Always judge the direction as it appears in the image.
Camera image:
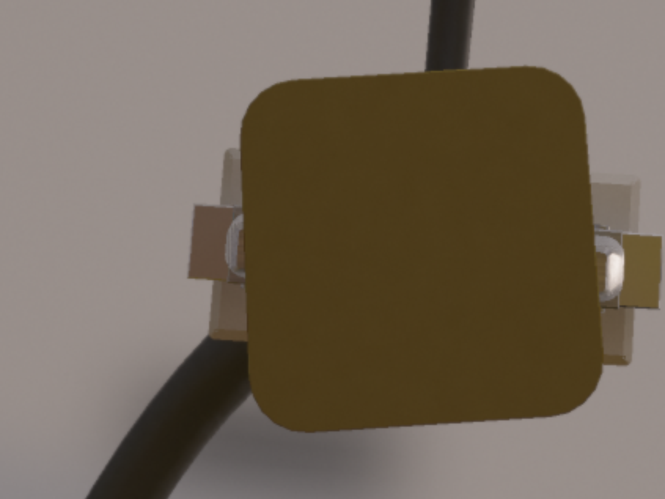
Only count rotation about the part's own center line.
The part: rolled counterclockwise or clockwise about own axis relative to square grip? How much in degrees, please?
7° counterclockwise
